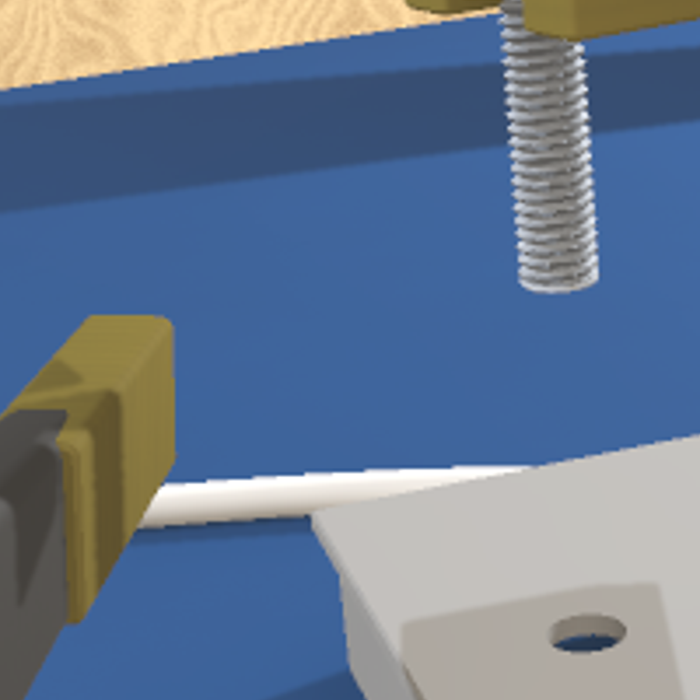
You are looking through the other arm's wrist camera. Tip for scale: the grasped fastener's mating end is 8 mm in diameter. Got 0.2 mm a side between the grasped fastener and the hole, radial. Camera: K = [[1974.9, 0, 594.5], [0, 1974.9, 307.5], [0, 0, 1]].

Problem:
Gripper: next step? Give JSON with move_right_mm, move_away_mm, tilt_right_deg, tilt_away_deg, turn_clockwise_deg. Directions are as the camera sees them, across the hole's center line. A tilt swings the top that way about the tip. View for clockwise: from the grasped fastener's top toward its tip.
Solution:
{"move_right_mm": 0.1, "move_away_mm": 0.0, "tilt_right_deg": 0, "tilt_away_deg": 0, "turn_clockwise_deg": 0}
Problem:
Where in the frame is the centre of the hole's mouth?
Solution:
(586, 633)
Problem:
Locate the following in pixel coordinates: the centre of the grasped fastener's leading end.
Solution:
(559, 281)
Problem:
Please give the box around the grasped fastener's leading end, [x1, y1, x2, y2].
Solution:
[520, 269, 599, 293]
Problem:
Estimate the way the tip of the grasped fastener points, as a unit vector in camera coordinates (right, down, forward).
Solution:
[0.06, 0.95, 0.31]
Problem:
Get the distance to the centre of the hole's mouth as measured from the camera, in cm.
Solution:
20.5 cm
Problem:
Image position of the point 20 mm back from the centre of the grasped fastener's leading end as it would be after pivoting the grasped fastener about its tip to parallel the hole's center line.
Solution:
(545, 77)
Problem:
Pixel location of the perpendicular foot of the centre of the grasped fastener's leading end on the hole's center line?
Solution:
(560, 281)
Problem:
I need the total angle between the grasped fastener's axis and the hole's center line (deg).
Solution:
0 degrees
